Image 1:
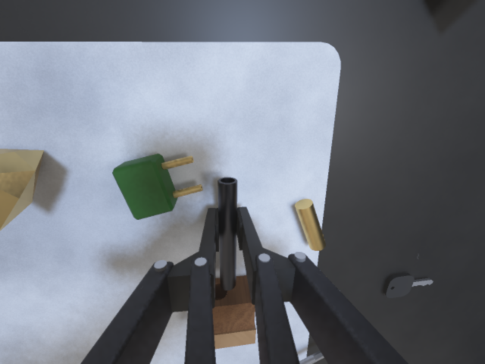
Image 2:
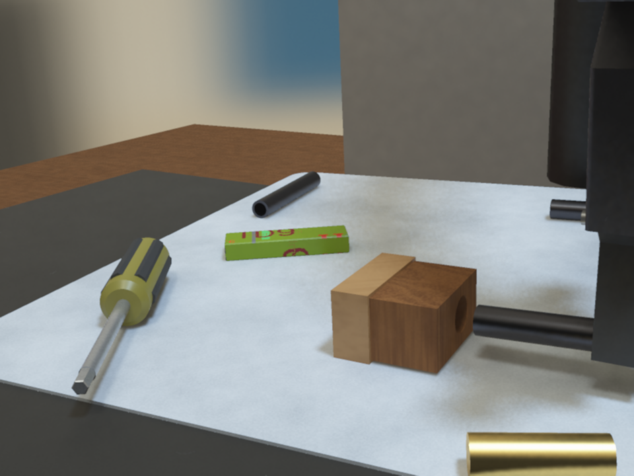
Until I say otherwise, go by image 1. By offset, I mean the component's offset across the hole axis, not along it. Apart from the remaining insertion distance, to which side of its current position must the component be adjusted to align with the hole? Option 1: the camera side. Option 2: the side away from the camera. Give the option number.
2
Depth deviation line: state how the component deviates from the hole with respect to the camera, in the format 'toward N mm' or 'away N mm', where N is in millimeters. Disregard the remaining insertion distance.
toward 2.0 mm
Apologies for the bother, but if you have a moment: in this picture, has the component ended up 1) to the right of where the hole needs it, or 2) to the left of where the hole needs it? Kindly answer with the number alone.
1
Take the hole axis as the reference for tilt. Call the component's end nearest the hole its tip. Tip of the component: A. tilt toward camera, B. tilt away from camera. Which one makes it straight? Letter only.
A
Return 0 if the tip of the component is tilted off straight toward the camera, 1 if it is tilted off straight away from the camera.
1
